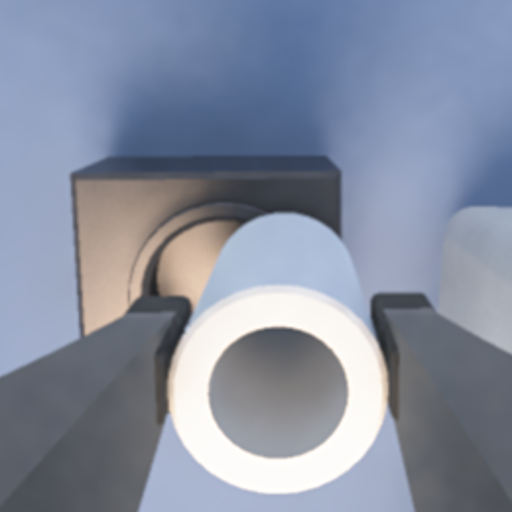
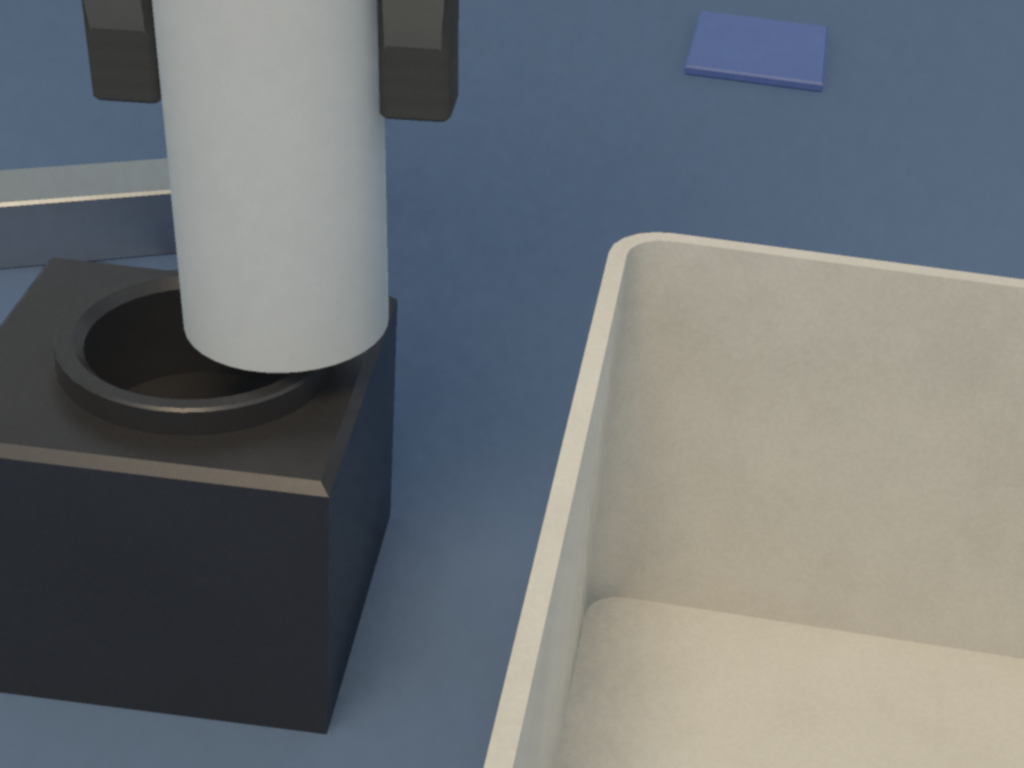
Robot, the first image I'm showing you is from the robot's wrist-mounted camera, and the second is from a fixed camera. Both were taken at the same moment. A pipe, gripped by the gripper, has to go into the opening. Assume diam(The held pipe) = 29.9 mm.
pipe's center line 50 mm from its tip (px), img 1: (280, 364)
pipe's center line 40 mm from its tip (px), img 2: (271, 61)
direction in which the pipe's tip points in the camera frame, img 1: [-0.04, -0.19, 0.98]

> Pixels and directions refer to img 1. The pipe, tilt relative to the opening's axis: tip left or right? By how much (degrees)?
right, 2°

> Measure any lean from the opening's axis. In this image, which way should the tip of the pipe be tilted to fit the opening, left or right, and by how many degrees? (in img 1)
Left, 2 degrees
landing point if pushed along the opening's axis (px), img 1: (284, 280)

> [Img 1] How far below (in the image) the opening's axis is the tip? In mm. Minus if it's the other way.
-3.4

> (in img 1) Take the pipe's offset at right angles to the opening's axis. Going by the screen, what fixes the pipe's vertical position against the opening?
Bring it lower
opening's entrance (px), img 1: (224, 297)
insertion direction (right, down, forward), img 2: [-0.07, 0.84, 0.54]

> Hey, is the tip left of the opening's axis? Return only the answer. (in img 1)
no
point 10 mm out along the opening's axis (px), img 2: (193, 273)
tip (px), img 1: (284, 283)
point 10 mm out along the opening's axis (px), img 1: (222, 310)
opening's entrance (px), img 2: (196, 333)
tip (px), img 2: (287, 318)
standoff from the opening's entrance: 2.2 mm
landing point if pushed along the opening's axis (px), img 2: (287, 331)
